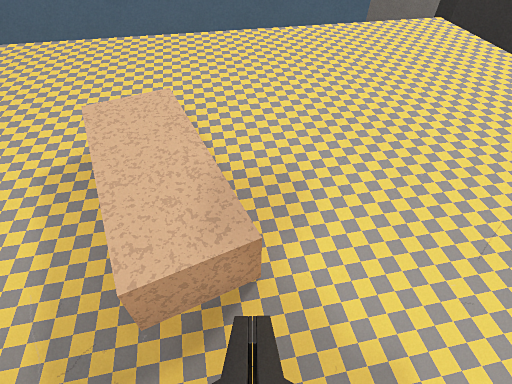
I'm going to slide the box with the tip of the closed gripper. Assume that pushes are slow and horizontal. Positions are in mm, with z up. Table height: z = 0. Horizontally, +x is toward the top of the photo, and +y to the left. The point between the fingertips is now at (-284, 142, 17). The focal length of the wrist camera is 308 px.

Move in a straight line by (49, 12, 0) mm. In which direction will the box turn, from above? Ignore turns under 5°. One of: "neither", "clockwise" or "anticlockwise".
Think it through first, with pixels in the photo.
The push goes from (252, 336) to (228, 232).
In the photo, it goes mostly up.
The center of mass is at (158, 180).
The push's line passes right of the center of mass.
Pushing up, right of the center of mass, turns it counterclockwise.
Answer: anticlockwise
